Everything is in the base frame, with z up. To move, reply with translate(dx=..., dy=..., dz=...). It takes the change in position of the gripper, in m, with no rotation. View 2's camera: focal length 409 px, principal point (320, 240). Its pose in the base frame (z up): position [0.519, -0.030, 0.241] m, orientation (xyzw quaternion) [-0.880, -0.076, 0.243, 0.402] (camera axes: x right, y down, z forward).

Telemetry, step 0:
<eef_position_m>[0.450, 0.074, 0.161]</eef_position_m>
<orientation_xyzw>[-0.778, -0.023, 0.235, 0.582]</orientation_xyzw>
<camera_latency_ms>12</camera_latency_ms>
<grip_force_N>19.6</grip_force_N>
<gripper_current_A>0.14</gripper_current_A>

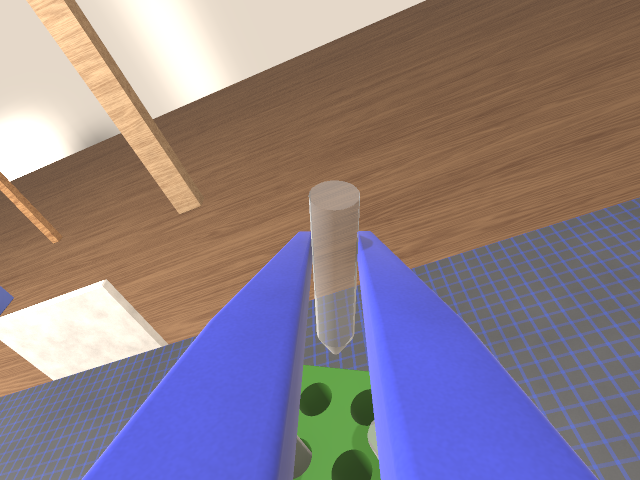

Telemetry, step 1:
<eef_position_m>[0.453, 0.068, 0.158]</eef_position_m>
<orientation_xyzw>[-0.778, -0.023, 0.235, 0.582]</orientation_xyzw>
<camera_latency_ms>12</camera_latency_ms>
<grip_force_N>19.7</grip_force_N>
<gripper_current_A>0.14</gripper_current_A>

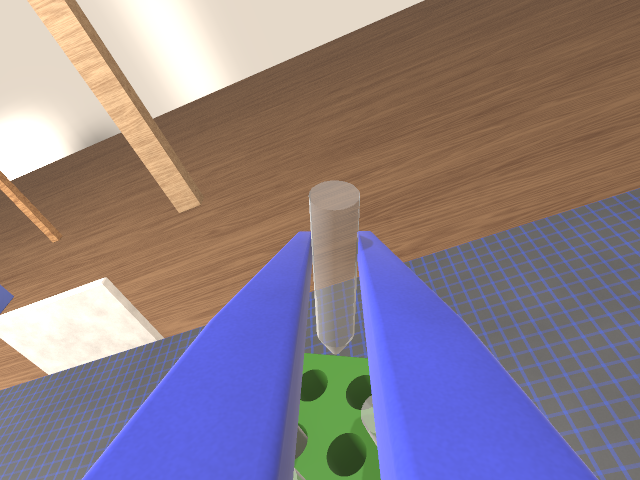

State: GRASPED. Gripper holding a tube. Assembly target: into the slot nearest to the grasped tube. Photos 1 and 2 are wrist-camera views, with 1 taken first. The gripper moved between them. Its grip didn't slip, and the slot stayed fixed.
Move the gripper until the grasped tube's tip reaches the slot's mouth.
translate(dx=-0.001, dy=0.004, dz=-0.040)

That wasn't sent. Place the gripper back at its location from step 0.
translate(dx=-0.003, dy=0.006, dz=0.003)

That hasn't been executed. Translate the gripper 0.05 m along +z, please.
translate(dx=0.000, dy=0.000, dz=0.050)
